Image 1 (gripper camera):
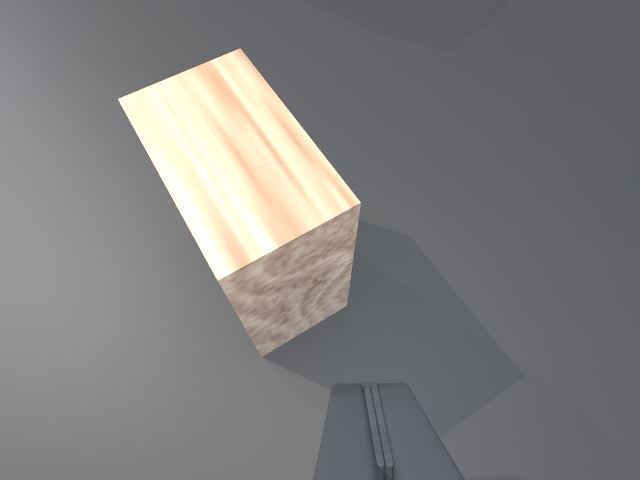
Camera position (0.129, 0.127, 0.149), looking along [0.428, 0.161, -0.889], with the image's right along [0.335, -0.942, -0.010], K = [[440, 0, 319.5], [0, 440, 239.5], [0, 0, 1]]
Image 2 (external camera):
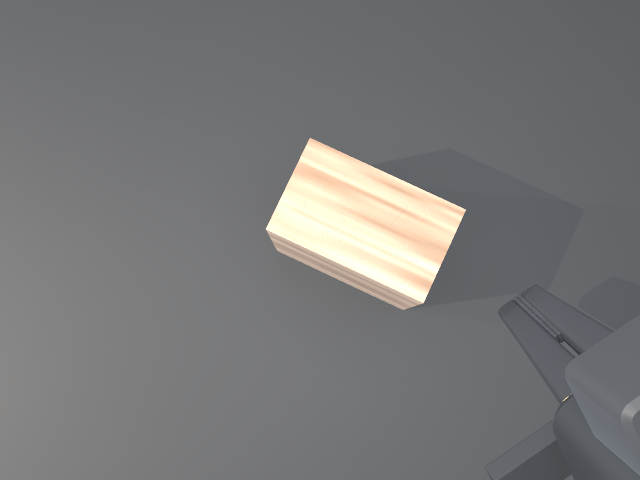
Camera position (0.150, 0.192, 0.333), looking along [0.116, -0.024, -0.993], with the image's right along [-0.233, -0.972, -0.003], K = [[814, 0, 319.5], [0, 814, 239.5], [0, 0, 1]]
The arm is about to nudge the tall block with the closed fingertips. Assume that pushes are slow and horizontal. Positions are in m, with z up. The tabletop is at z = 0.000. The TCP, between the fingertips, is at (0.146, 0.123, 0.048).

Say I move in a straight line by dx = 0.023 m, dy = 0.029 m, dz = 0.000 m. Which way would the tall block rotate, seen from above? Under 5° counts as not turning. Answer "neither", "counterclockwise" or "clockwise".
neither

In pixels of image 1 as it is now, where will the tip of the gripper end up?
(286, 261)
